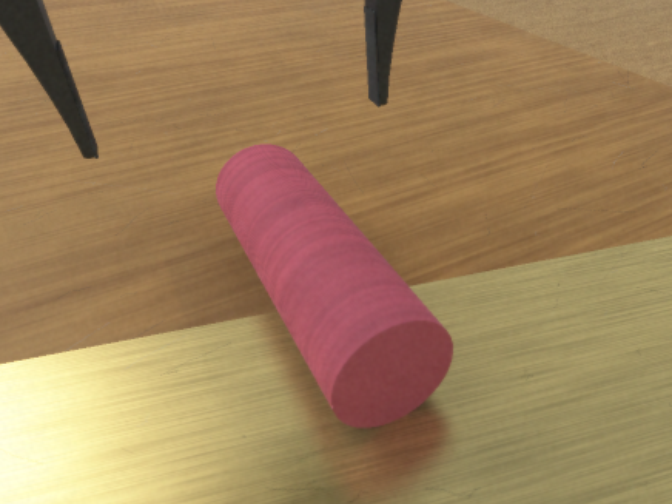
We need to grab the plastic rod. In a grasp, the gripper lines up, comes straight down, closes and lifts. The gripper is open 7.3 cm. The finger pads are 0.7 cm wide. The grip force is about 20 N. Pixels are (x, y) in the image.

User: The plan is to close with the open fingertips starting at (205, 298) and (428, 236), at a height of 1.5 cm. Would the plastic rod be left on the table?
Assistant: No
